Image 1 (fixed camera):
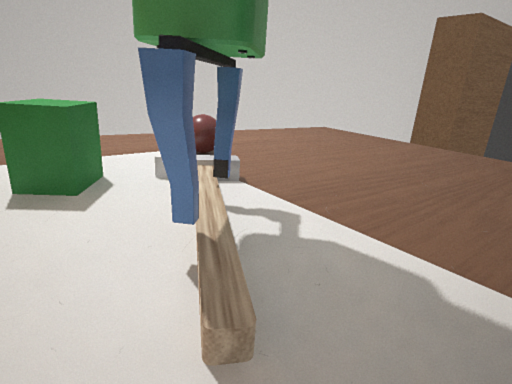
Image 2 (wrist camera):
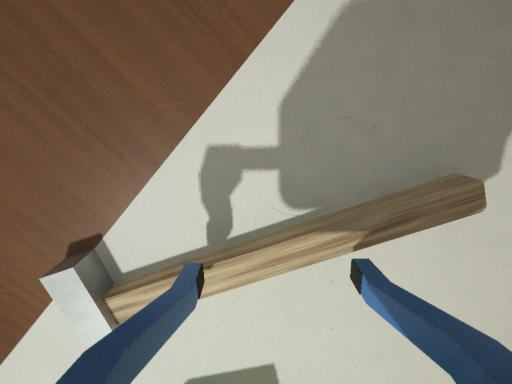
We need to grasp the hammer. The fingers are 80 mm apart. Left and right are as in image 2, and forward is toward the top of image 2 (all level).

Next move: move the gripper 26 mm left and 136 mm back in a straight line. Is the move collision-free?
No
